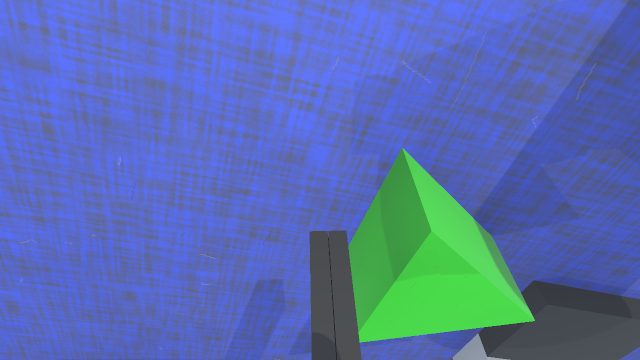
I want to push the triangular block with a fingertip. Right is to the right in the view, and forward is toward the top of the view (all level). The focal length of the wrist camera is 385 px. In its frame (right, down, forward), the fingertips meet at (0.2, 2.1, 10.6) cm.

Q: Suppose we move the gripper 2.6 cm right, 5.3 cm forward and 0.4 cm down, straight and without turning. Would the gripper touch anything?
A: No

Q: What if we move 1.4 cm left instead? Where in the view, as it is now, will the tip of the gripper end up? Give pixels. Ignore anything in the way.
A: (276, 256)

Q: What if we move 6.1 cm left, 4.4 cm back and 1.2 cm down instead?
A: (160, 311)
